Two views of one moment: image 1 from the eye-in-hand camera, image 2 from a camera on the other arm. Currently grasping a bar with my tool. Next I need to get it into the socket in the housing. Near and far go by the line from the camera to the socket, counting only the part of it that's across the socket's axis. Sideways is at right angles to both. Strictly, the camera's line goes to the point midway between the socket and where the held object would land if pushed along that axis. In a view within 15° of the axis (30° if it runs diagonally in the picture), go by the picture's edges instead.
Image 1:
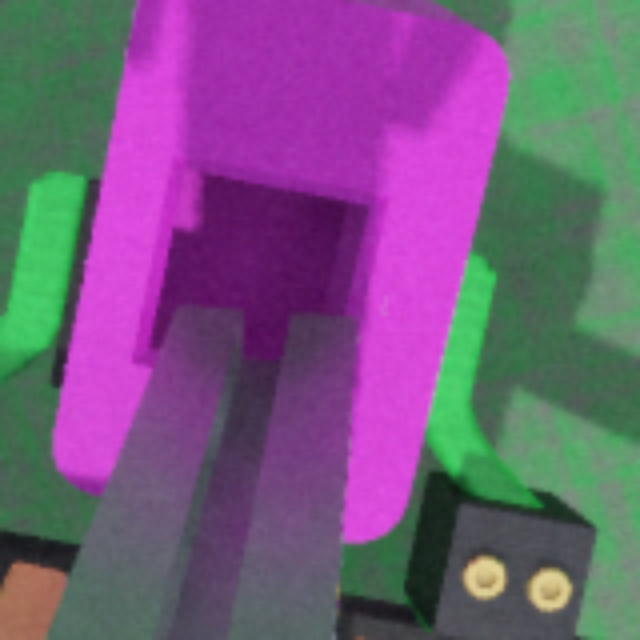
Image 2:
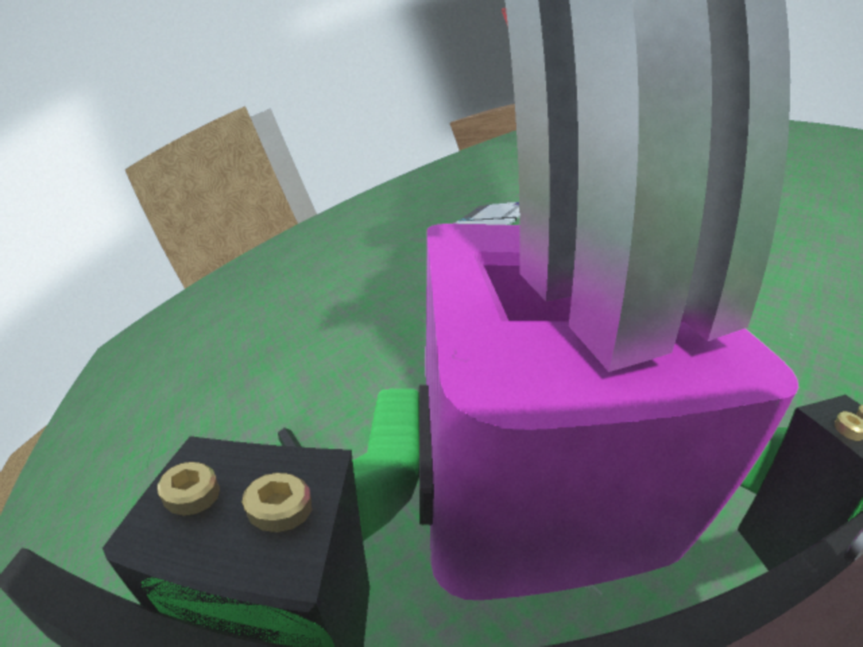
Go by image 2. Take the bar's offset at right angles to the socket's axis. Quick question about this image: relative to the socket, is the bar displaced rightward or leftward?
It's displaced rightward.

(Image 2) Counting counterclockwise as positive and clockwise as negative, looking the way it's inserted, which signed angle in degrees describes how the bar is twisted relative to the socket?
9°

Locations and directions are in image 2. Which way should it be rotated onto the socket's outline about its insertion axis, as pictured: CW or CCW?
CW

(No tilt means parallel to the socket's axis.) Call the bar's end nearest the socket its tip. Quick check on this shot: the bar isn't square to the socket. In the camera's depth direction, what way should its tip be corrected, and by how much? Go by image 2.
Toward the camera, 6°

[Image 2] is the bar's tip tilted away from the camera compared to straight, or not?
yes

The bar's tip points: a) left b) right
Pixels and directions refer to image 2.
b

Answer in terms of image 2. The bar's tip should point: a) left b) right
a

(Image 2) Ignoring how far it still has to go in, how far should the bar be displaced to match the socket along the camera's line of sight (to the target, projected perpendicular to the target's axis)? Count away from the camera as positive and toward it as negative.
+9.3 mm

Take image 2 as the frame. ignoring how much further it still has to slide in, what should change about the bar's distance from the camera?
make it farther
